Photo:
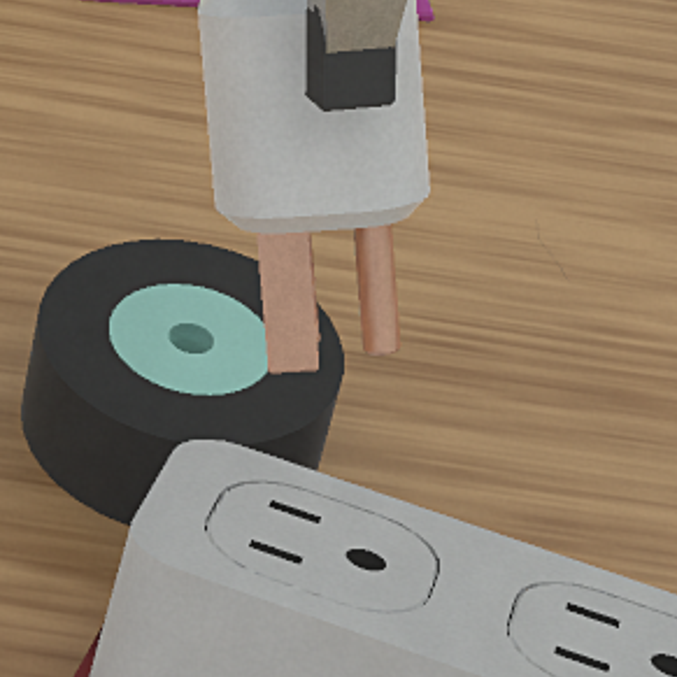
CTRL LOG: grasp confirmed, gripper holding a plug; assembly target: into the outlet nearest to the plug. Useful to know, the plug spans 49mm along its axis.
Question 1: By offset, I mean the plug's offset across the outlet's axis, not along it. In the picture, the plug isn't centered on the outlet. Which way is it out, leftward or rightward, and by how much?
Leftward, 5 mm
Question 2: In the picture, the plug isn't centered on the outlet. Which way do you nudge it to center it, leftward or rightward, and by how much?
Rightward, 5 mm
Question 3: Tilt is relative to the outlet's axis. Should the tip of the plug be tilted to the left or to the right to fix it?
The tip should be tilted to the left.
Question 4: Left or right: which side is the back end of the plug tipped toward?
Left
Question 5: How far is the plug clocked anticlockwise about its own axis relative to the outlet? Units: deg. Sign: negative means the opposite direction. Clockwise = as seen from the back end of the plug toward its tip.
10
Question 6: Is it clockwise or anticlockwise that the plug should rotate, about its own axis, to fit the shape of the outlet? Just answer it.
clockwise
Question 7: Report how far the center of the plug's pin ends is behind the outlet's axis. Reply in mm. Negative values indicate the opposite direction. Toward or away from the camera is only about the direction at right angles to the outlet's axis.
-5
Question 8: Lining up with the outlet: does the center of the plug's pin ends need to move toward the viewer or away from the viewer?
away
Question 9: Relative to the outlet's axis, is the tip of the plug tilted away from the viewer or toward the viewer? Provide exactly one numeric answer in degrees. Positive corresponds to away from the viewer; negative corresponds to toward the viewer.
-6
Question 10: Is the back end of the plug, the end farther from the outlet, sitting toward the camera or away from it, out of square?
Away from it
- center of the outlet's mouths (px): [323, 544]
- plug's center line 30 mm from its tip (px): [316, 123]
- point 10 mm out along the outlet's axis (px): [342, 478]
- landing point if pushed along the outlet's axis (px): [278, 547]
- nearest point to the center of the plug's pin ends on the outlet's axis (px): [380, 352]
